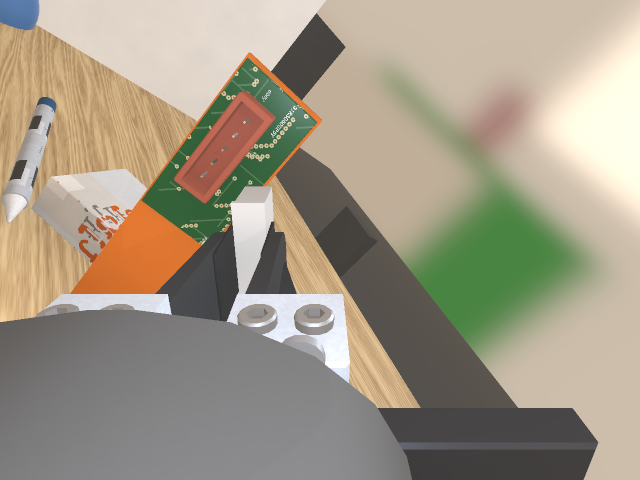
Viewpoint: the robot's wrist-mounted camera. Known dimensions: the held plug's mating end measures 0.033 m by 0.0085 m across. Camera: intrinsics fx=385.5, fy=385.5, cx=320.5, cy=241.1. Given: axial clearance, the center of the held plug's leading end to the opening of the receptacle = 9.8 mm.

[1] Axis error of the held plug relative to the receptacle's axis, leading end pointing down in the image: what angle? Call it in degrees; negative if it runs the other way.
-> 0

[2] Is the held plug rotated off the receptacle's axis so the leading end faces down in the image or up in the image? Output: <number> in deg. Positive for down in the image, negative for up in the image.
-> 0
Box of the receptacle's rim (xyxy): [180, 100, 264, 196]
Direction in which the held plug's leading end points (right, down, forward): [0.00, -0.39, 0.92]
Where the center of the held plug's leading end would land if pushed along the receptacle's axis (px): [265, 224]
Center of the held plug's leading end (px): [261, 234]

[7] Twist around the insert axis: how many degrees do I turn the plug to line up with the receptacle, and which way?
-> 42°, clockwise

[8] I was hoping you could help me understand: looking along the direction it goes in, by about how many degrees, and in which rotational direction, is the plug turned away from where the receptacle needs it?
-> 42° counterclockwise

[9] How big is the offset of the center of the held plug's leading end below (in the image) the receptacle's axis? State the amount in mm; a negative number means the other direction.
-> 25.8

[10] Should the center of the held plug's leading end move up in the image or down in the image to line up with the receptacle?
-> Up
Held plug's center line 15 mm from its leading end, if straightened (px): [254, 254]
